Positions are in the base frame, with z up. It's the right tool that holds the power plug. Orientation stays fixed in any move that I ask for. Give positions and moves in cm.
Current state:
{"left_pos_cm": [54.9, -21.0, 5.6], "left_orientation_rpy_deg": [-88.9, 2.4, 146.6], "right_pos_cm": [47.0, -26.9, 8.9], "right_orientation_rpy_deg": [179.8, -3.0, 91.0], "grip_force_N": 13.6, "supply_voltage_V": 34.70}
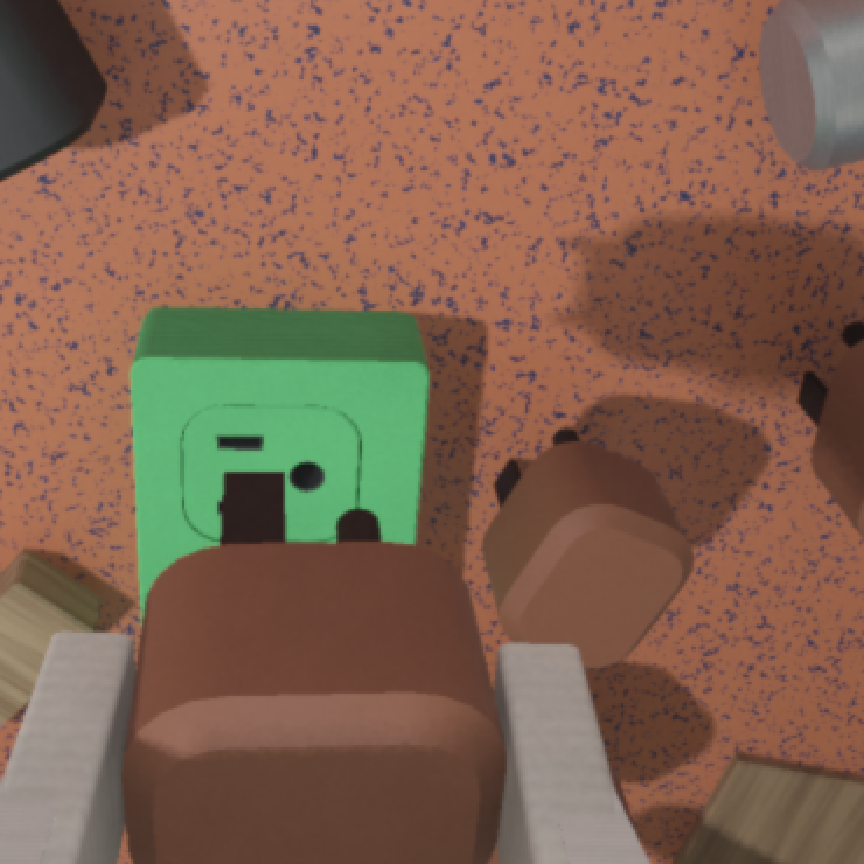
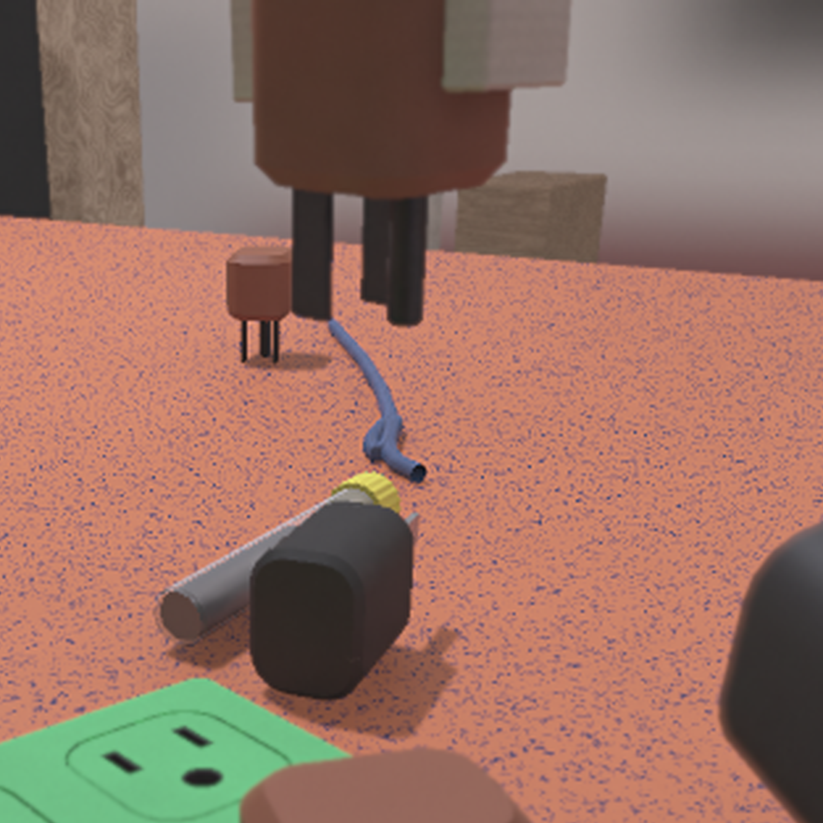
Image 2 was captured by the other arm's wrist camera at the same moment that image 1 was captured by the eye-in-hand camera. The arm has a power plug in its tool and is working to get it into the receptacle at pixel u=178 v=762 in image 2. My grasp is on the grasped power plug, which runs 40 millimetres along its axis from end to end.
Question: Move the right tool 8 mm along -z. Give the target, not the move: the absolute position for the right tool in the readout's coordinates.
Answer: [47.0, -26.9, 8.1]
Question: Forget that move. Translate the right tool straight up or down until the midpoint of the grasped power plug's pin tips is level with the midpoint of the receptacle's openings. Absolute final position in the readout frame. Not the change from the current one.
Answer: [47.0, -26.9, 3.0]
